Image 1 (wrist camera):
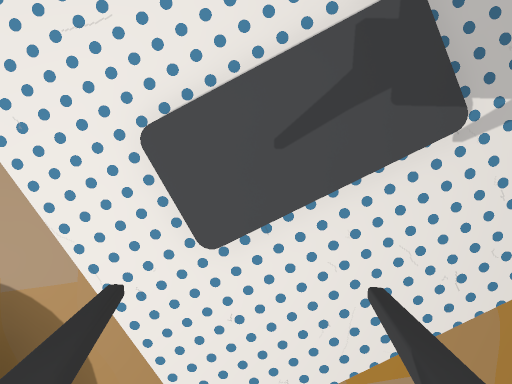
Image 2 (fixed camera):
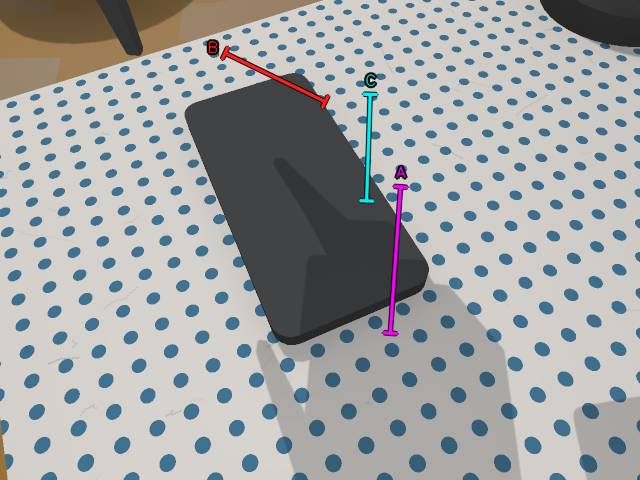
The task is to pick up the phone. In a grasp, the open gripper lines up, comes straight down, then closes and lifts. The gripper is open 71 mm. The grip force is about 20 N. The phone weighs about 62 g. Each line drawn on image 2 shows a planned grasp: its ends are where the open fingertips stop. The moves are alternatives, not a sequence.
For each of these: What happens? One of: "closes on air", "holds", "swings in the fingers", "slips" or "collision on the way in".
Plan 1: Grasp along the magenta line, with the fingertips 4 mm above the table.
slips
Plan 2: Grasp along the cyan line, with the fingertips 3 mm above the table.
collision on the way in
